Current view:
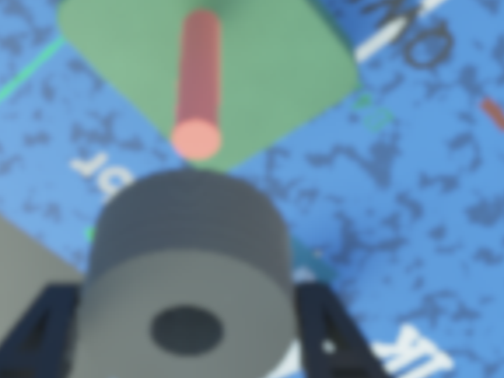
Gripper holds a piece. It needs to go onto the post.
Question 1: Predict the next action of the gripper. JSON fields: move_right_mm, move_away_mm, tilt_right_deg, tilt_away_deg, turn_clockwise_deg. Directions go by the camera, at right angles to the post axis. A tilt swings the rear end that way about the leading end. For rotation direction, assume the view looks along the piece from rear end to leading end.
{"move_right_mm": 0.1, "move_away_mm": 0.9, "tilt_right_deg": 0, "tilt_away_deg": 0, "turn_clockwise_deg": 0}
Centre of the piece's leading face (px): (191, 245)
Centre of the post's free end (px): (196, 139)
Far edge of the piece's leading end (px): (188, 314)
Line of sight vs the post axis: 36°
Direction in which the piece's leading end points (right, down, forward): [0.00, -0.64, 0.77]
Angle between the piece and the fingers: 1°
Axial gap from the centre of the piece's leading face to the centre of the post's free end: 33.0 mm
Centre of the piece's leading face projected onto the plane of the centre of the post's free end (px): (196, 136)
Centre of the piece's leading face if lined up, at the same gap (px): (191, 249)
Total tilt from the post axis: 0°
